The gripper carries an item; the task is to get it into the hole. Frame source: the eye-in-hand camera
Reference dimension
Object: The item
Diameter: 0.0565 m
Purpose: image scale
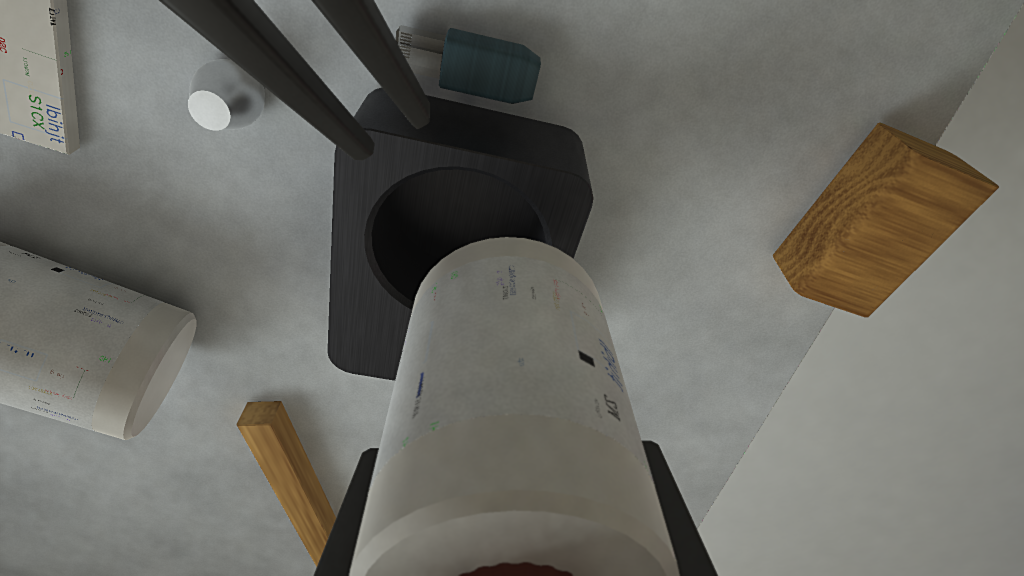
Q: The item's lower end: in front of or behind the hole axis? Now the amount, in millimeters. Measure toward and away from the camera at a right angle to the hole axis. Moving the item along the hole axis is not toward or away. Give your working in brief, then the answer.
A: Leading end at [507, 318], hole at [458, 252]
Gap along the axis ≈ 27.0 mm
Pushed straight in, it lands at [509, 266]
Its miss has a component of 9.0 px away from the viewer
Scale that way ≈ 2.43 px/mm
Offset = 9.0 / 2.43 = 3.7 mm
Answer: behind, 3.7 mm
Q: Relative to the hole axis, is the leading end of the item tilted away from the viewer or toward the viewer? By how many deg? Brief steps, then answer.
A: If it were straight, the item would be seen about 41° from end-on
It's seen about 34° from end-on
Its tail end leans 41 - 34 = 7° toward the viewer, so its leading end points away from the viewer
Answer: away, 7°
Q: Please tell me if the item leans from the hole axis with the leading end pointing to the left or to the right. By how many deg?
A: left, 1°
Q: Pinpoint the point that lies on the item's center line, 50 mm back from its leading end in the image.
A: [510, 442]
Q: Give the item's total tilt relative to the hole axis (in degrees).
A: 7°
